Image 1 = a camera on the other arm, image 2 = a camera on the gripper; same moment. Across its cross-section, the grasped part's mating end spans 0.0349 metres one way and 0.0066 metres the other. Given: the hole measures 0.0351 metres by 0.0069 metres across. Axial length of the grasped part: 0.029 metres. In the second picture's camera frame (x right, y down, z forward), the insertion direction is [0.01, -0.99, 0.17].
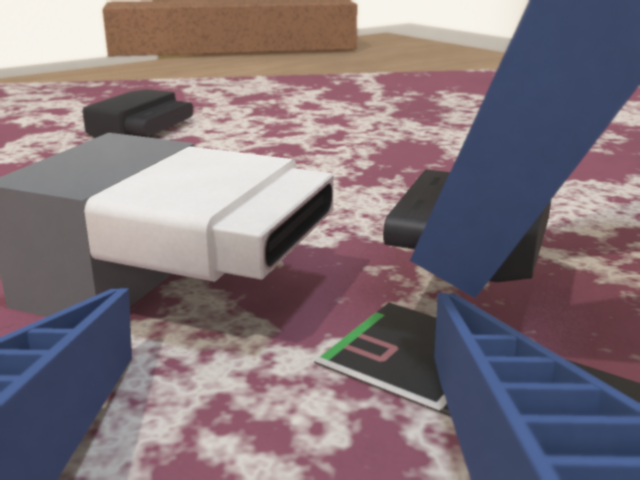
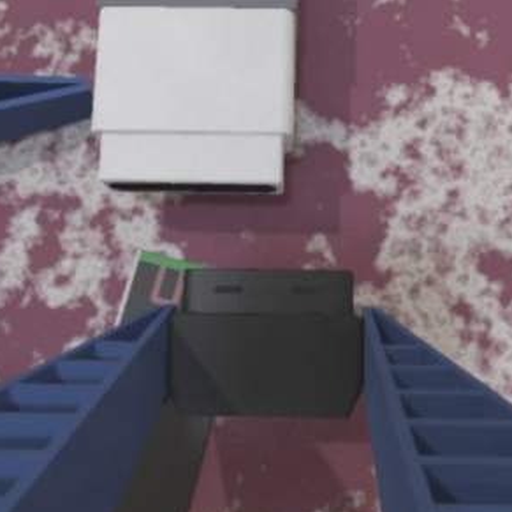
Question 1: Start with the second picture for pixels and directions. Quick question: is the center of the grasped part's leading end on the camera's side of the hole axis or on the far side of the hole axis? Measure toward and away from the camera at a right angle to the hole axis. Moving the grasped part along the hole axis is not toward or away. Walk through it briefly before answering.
The second picture: leading end at (268, 271), hole at (193, 187)
The first picture: leading end at (406, 204), hole at (301, 221)
Let g be the gap along the axis, d the offset away from the second picture's camera, and s the offset to the right in the second picture
s ≈ 16.2 mm
In the second picture it looks 16.1 mm out along the axis: 0.96 g + 0.26 d - 0.02 s = 16.1
In the first picture it looks -7.2 mm across the axis (down is positive): 0.95 d - 0.3 s = -7.2
Solving: g = 17.8 mm, d = -2.5 mm
=> Camera's side

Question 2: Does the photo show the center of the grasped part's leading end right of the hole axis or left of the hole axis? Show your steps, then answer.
Leading end at (268, 271), hole at (193, 187)
Gap along the axis ≈ 17.6 mm
Pushed straight in, it lands at (270, 188)
Its miss has a component of 77.6 px right
Scale that way ≈ 4.78 px/mm
Offset = 77.6 / 4.78 = 16.2 mm
=> Right

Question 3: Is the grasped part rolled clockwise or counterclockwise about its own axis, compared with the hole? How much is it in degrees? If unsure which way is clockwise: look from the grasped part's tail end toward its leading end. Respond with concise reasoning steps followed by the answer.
Across its leading end, its midline runs from (184, 270) to (353, 272)
Matched to the hole, that would run from (184, 270) to (353, 272)
So it's rolled about 0°
=> 0 degrees

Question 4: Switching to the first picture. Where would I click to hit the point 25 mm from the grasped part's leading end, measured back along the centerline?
(524, 220)

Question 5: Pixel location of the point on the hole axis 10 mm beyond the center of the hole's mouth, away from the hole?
(347, 228)

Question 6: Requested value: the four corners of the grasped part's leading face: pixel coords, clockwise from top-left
(426, 166), (425, 192), (382, 249), (383, 218)

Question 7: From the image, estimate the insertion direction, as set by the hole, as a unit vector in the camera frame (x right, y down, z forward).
[-0.93, -0.15, 0.33]

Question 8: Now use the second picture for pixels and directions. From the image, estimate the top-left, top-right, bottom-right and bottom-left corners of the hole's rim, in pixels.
(105, 181), (275, 184), (276, 193), (115, 190)

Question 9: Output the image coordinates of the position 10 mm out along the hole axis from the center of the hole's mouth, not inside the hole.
(191, 234)

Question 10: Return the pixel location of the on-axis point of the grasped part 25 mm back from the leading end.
(265, 395)

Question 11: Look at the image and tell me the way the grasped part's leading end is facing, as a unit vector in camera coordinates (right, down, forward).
[0.01, -0.99, 0.17]

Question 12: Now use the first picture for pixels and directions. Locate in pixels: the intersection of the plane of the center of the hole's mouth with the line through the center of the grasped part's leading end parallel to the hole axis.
(330, 193)

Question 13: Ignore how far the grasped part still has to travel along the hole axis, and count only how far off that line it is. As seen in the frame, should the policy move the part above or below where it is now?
Below

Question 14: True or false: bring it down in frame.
True
